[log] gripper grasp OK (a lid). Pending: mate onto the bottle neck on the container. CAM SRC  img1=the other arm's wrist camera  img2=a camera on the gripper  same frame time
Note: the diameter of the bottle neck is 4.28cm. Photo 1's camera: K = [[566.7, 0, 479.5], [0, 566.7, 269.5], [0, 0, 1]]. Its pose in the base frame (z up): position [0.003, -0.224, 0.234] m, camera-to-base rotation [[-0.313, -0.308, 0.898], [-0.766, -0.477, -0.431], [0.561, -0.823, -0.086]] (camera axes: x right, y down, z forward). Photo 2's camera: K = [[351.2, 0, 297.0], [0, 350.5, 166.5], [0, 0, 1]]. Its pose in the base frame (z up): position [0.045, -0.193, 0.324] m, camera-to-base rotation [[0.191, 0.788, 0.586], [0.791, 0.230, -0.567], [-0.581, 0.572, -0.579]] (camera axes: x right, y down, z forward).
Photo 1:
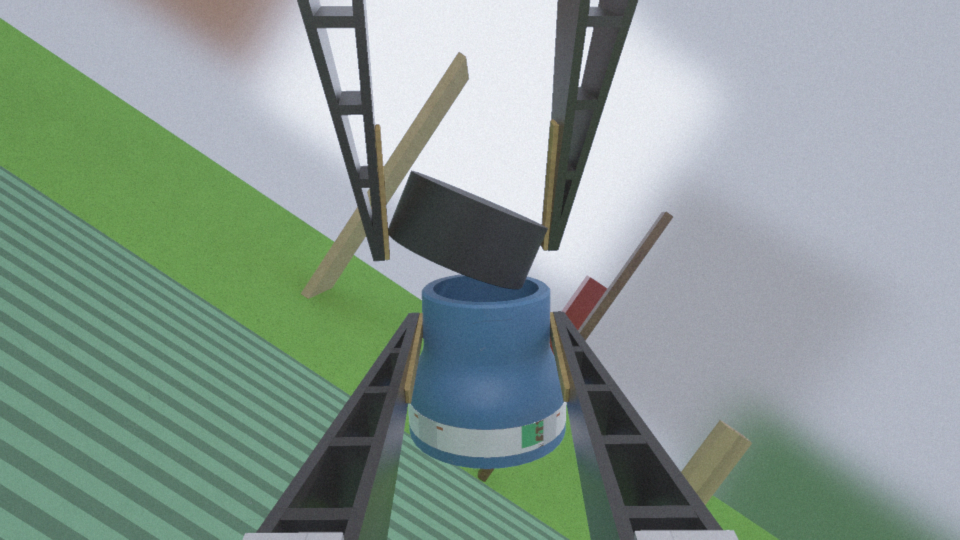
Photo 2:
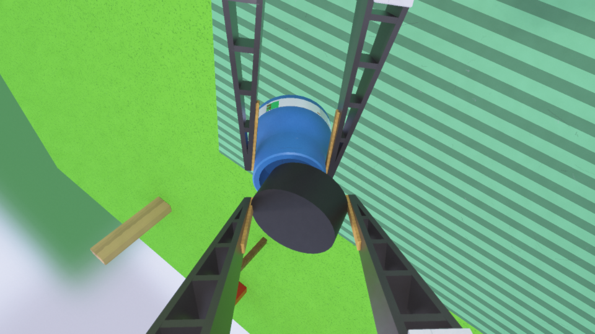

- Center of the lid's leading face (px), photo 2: [307, 195]
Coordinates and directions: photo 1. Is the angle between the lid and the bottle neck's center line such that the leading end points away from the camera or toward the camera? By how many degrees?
Toward, 4 degrees
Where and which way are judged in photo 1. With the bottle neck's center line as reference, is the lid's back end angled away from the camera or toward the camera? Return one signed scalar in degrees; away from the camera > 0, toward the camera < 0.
4
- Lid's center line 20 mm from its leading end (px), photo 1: [478, 202]
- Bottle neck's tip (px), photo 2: [289, 181]
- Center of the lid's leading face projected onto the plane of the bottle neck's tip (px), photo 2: [306, 183]
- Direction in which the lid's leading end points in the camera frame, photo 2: [0.41, -0.63, 0.67]
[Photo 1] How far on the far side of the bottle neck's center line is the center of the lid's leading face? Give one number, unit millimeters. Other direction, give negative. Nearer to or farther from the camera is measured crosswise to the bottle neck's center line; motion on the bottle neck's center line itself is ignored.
0.3
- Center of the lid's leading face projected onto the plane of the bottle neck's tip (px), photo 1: [455, 287]
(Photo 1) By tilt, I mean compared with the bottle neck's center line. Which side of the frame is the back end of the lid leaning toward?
Right
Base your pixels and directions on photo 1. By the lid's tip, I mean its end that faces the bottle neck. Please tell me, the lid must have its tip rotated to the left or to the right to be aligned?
To the right.
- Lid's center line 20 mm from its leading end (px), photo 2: [292, 221]
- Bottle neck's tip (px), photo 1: [485, 287]
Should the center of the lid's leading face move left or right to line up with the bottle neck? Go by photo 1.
Right
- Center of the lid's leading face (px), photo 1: [455, 258]
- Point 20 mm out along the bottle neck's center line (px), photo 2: [288, 208]
